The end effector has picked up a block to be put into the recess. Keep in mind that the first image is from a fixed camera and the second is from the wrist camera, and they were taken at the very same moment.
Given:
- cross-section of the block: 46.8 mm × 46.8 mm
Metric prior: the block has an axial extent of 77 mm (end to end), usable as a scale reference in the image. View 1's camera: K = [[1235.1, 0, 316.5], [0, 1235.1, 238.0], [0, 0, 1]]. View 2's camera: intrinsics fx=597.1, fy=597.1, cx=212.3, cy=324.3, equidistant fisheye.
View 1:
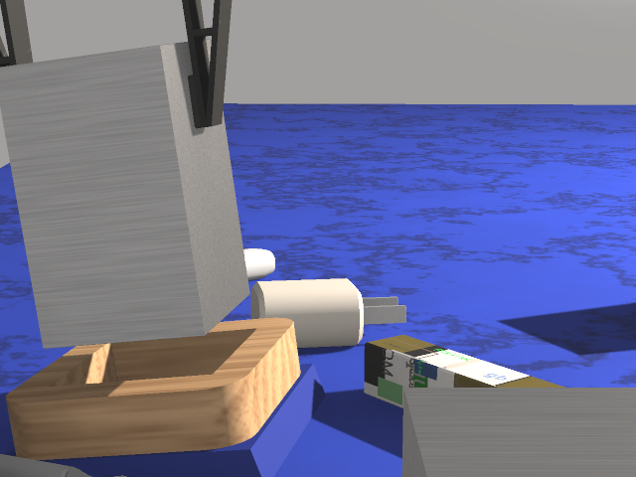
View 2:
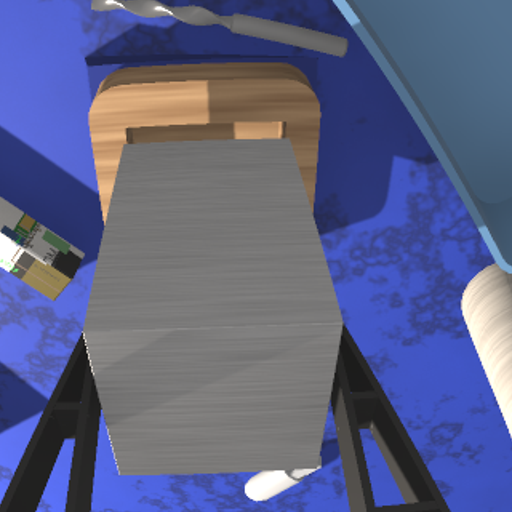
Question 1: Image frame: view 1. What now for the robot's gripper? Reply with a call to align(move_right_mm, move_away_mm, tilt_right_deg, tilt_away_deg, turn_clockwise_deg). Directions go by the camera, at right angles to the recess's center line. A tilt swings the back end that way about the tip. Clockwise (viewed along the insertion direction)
align(0.1, 0.0, 0, 0, 0)
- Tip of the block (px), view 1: x=151, y=320
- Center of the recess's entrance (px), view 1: x=157, y=356
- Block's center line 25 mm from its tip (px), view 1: x=137, y=235
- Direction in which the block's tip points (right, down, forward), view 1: [0.13, 0.98, 0.17]
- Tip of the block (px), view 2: x=209, y=210
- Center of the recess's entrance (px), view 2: x=208, y=192
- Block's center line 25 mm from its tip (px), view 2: x=210, y=259
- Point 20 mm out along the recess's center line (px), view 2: x=209, y=227
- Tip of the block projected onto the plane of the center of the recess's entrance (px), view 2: x=208, y=192
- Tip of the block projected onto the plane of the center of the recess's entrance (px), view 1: x=157, y=356
